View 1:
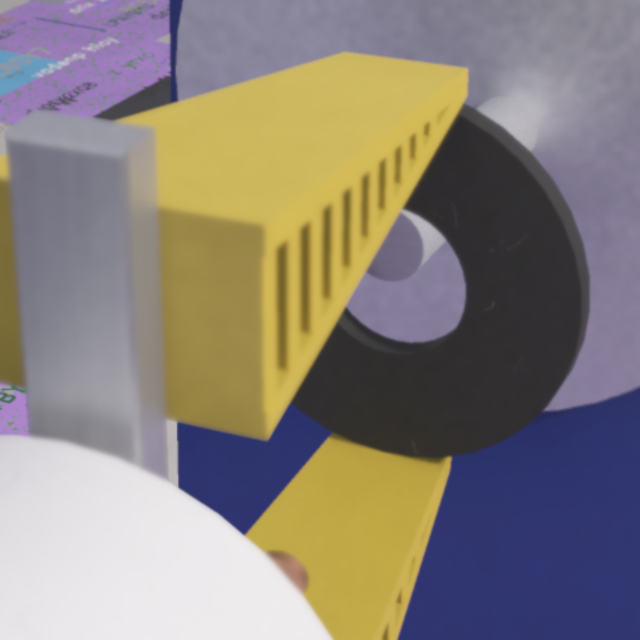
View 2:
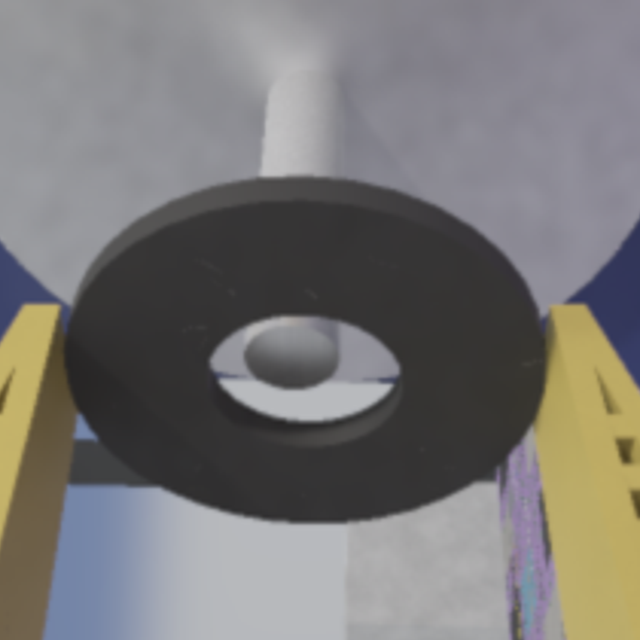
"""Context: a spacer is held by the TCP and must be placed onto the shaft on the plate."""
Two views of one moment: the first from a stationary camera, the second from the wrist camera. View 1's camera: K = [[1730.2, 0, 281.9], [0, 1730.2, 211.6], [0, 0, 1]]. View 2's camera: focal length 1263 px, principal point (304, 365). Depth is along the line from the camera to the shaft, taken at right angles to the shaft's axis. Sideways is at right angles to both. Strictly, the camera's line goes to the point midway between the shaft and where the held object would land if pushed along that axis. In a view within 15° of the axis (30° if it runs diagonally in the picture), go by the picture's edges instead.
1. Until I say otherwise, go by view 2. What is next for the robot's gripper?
It's lined up and straight, so guide it straight on.
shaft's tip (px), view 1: (385, 244)
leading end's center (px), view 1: (400, 269)
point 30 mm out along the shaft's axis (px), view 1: (294, 332)
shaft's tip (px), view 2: (291, 358)
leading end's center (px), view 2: (305, 358)
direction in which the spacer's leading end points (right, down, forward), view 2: [0.04, -0.74, 0.67]
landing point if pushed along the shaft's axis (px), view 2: (306, 338)
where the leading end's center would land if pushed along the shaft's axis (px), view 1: (409, 260)

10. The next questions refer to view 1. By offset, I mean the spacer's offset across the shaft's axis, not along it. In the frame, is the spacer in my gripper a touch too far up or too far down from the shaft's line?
down
